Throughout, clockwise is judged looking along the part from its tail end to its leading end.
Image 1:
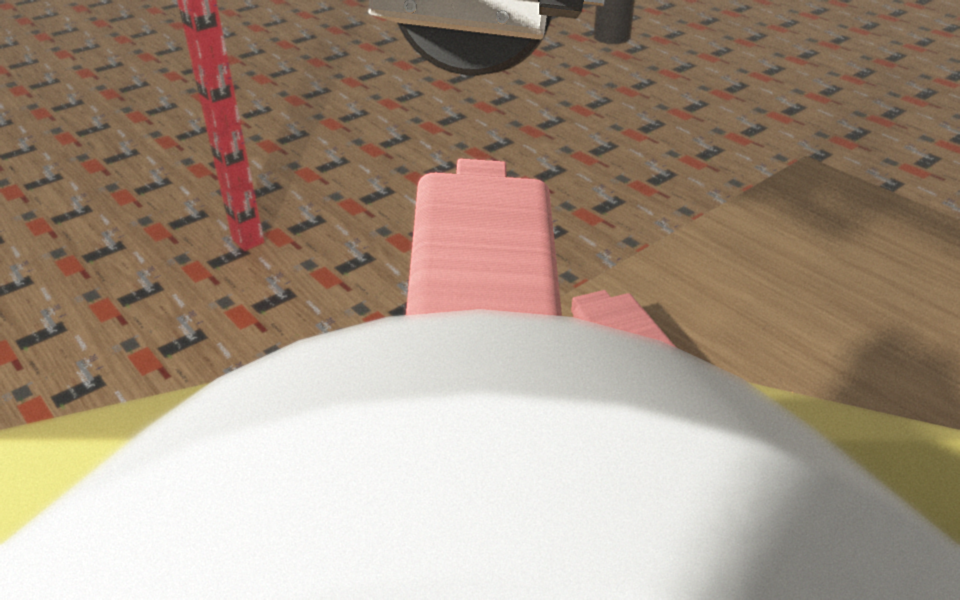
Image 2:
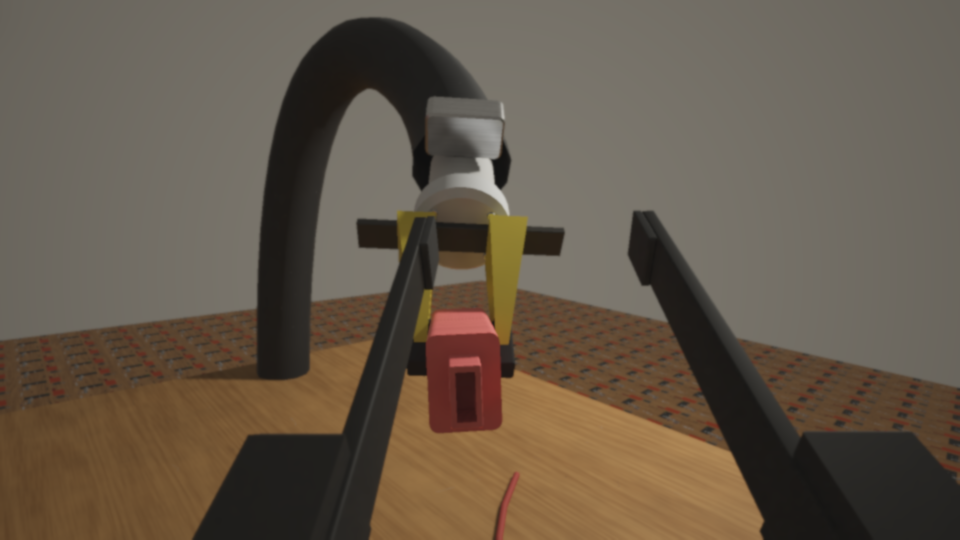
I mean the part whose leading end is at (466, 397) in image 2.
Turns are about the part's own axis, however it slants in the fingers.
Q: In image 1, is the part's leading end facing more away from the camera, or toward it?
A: Away
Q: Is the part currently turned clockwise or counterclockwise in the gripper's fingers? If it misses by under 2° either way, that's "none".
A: Clockwise
